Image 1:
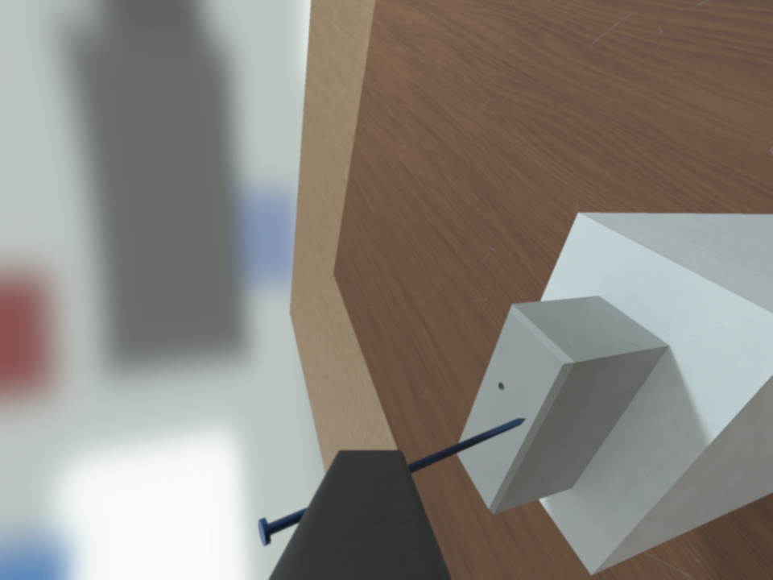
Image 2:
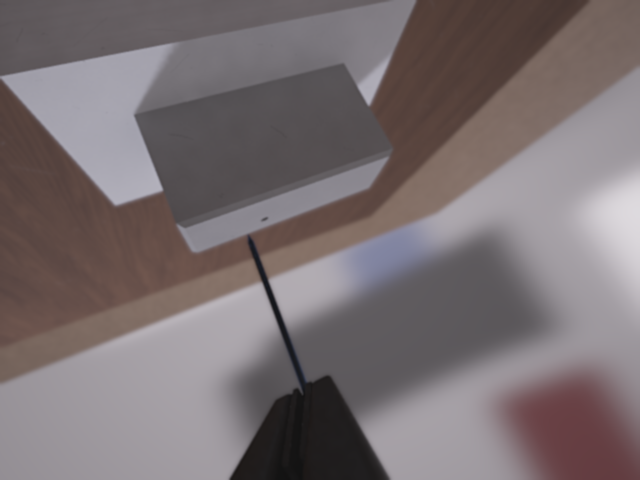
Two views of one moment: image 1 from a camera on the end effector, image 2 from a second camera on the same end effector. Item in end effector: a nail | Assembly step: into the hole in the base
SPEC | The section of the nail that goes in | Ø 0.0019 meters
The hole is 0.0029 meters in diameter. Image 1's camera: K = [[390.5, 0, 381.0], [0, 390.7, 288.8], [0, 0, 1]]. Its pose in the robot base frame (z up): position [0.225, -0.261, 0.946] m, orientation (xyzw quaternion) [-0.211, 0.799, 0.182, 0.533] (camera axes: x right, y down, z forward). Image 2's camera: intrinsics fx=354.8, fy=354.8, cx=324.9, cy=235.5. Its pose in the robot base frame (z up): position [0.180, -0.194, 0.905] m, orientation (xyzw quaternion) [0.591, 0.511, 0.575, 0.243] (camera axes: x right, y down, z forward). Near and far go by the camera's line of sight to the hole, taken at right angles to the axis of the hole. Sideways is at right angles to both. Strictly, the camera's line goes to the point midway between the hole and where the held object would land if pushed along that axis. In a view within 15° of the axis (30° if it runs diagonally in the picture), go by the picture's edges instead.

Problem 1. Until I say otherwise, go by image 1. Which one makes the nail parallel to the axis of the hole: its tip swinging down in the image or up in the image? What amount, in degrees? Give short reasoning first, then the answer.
Tip at [525, 418]
50 mm back along its center line: [363, 488]
If it were straight, that would be at [345, 461]
The difference has a component of 27.4 px down in the image
At about 5.22 px/mm, that's 27.4 / 5.22 = 5.2 mm
Its rear end leans asin(5.2 / 50) = 6° that way, so its tip points up in the image
Answer: down, 6°
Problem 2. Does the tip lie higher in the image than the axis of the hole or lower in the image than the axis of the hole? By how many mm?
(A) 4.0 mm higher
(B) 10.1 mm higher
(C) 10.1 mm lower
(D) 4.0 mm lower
C
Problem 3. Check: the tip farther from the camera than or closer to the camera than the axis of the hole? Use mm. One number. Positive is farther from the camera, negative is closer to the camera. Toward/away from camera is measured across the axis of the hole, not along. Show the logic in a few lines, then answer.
Image 1: tip at [525, 418], hole at [501, 386]
Image 2: tip at [247, 233], hole at [264, 219]
Let g be the gap along the axis, d the offset away from image 1's camera, and s the offset downward in image 1
s ≈ 10.1 mm
In image 1 it looks -4.0 mm out along the axis: 0.81 g + 0.59 d - 0.03 s = -4.0
In image 2 it looks -5.9 mm across the axis (right is positive): 0.7 d + 0.71 s = -5.9
Solving: g = 9.0 mm, d = -18.7 mm
Answer: -18.7
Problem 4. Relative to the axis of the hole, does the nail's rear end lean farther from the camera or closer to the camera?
closer
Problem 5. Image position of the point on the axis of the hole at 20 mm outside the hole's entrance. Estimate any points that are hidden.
[448, 396]
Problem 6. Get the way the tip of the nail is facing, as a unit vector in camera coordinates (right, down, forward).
[0.84, -0.10, 0.53]
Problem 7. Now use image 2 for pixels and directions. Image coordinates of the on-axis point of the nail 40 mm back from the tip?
[300, 376]
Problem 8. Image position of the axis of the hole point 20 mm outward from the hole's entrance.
[288, 271]
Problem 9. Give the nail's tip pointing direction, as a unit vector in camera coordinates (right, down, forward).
[-0.39, -0.82, 0.40]
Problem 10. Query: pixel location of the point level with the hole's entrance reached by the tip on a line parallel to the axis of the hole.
[235, 205]
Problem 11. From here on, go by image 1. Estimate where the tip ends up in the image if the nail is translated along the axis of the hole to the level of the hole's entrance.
[551, 412]
